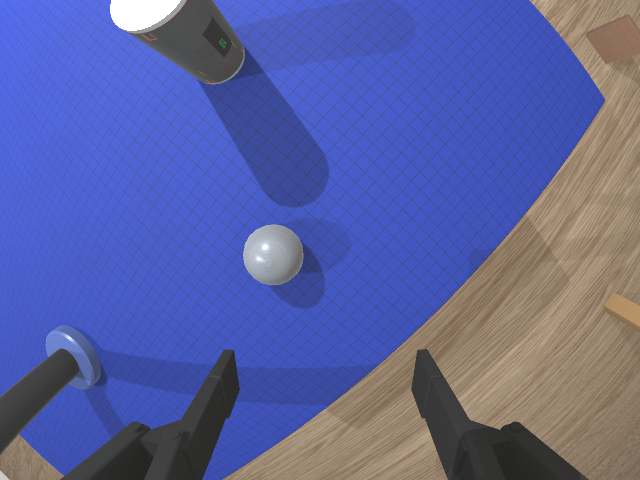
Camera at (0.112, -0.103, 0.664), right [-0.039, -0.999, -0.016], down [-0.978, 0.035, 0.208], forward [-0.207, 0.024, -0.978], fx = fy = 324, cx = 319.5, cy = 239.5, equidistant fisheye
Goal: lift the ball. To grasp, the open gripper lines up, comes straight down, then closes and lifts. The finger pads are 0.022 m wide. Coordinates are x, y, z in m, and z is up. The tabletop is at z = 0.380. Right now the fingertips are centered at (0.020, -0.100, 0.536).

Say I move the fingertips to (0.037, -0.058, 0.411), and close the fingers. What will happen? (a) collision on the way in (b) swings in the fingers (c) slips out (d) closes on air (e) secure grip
e

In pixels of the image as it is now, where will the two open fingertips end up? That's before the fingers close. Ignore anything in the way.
(224, 266) and (326, 266)

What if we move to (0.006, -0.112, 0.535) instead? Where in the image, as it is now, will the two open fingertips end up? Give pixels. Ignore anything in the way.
(264, 391) and (432, 387)

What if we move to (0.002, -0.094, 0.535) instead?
(232, 396) and (400, 398)
